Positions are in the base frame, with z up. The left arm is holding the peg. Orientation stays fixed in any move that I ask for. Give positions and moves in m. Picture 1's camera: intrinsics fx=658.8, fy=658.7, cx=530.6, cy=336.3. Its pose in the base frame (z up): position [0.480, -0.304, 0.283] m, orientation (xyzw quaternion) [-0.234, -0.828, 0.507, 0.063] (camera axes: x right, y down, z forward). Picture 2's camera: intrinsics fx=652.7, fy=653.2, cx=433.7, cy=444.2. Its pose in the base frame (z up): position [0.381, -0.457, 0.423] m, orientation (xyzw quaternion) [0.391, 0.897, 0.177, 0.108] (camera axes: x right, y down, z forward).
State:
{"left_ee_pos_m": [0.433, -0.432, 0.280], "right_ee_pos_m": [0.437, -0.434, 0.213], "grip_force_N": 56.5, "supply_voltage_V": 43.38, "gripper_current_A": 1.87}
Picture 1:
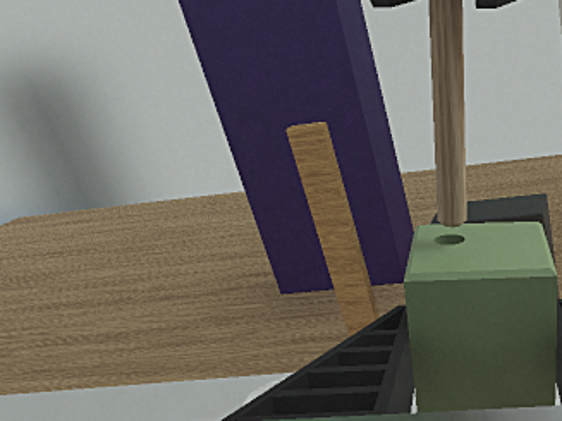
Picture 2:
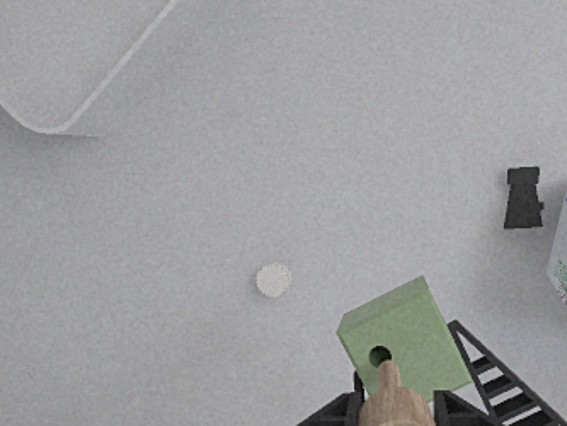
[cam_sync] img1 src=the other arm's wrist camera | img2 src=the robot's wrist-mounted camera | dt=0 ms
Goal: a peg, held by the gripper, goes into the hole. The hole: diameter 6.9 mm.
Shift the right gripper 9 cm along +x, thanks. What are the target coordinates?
[0.527, -0.434, 0.213]

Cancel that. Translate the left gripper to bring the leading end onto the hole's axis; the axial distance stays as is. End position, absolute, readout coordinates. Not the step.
[0.433, -0.436, 0.280]
